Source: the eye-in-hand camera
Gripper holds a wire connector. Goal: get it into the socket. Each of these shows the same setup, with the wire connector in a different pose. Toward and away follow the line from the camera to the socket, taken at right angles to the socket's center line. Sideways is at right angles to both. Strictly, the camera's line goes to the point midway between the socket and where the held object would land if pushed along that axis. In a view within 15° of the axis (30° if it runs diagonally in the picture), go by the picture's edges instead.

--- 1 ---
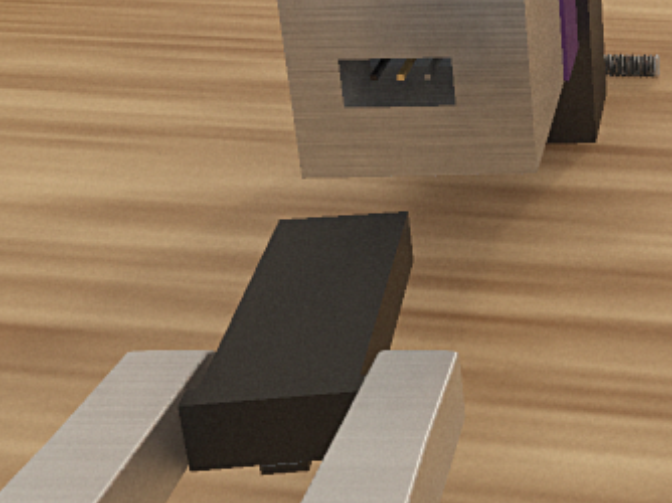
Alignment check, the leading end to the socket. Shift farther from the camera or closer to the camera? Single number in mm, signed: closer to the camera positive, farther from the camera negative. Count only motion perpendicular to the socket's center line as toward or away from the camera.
6.0
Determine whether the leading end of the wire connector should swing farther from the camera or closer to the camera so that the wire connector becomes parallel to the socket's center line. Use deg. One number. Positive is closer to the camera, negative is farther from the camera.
3
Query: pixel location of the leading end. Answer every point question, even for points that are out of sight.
x=347, y=238
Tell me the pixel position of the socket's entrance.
x=397, y=82
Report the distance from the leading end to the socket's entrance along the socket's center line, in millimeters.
21.7 mm

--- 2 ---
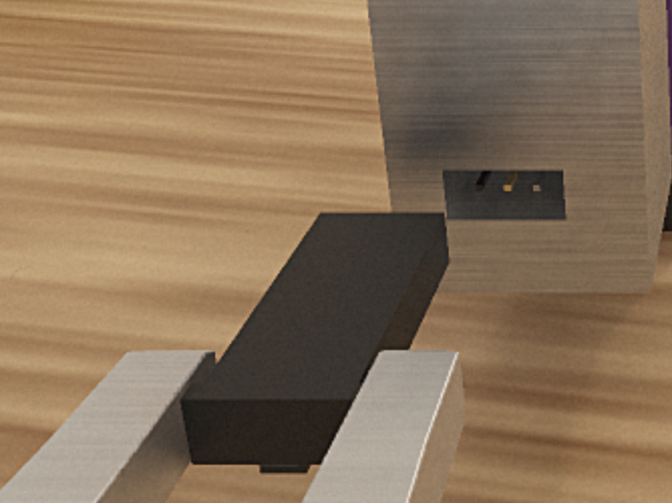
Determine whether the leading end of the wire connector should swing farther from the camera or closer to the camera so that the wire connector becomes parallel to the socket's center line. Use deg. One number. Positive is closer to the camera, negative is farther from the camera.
0
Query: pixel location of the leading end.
x=386, y=235
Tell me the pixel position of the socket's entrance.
x=504, y=195
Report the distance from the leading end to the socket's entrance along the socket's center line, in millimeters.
8.3 mm

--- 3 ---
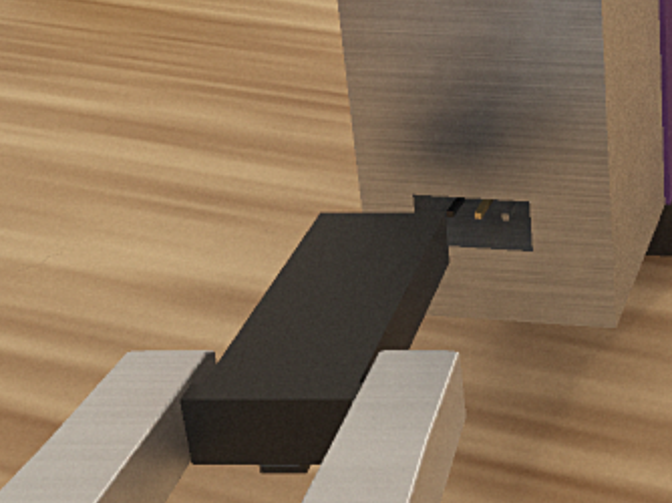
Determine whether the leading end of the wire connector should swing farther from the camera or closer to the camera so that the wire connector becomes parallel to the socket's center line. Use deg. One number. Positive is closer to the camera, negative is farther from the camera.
4
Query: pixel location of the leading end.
x=386, y=235
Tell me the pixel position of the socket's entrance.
x=473, y=223
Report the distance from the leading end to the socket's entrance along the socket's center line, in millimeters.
8.3 mm
